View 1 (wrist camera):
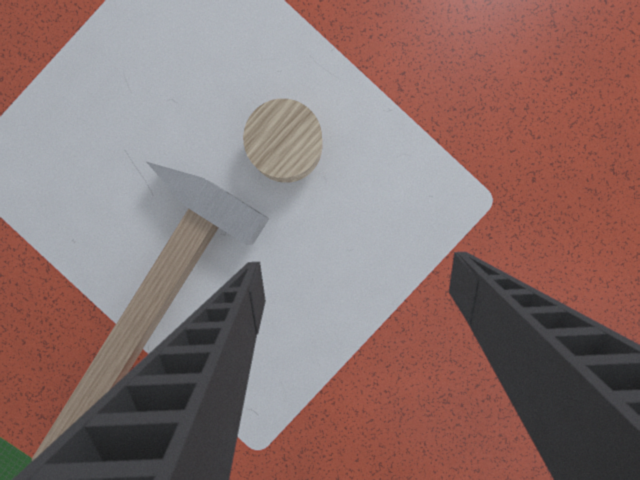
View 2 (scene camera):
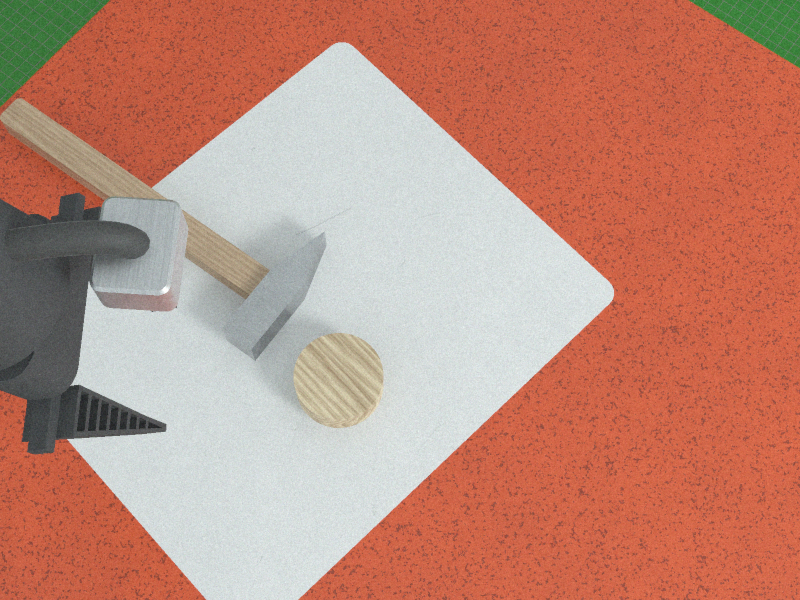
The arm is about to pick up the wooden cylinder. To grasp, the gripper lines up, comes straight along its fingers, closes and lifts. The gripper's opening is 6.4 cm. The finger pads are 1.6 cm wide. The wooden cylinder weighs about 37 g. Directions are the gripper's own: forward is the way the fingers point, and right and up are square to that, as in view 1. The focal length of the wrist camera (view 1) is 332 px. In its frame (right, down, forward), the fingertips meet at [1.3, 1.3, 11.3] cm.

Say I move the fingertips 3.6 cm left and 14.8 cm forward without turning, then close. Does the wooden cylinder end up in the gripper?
No.

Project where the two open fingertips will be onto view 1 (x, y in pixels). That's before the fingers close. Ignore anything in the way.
[242, 176] and [328, 171]

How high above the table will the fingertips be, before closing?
2.3 cm

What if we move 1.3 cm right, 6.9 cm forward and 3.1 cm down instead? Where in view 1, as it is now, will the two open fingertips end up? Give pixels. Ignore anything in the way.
[310, 261] and [423, 256]

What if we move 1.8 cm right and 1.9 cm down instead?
[319, 322] and [494, 314]
